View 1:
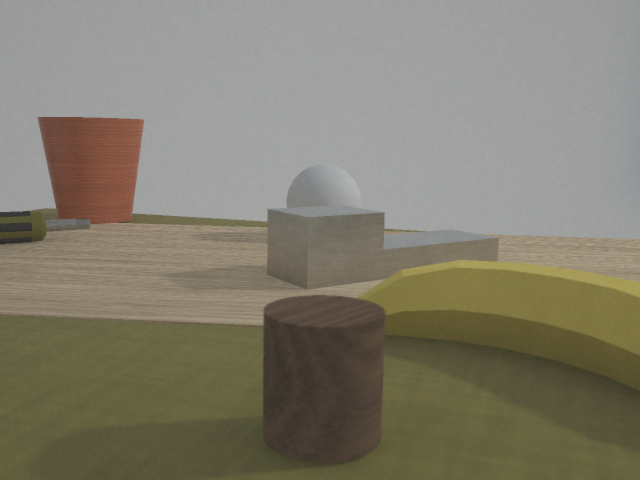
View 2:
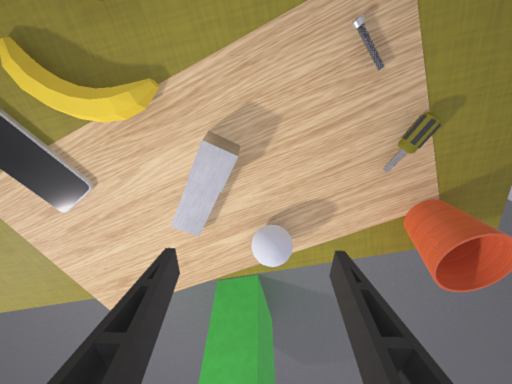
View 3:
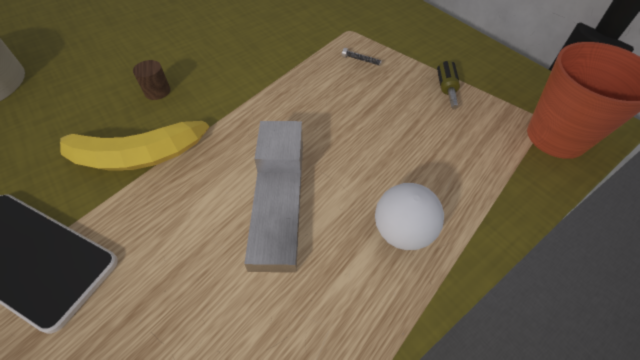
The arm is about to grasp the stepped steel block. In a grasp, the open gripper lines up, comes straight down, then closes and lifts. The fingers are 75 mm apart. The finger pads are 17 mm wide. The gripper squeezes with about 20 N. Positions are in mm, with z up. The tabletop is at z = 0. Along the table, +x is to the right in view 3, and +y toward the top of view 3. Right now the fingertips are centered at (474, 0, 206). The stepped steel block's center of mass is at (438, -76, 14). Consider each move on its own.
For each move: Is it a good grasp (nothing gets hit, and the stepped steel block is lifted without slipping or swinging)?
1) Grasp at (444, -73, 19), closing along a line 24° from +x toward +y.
No.
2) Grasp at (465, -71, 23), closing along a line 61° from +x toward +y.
No.
